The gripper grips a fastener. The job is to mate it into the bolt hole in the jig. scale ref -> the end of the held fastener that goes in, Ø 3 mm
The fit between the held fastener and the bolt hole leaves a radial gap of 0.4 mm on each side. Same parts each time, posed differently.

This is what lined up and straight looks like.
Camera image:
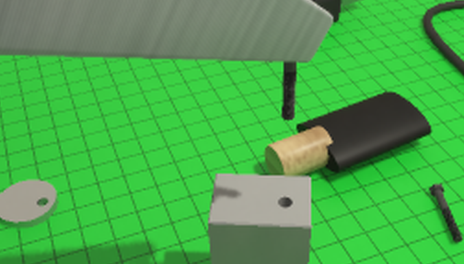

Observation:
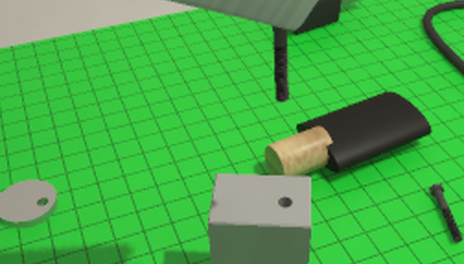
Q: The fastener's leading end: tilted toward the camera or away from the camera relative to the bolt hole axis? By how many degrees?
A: 5° toward

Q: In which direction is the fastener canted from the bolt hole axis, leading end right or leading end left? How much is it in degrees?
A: 3° right
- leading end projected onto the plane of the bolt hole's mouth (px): (279, 214)
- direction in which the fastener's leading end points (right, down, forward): [0.05, 0.79, 0.61]
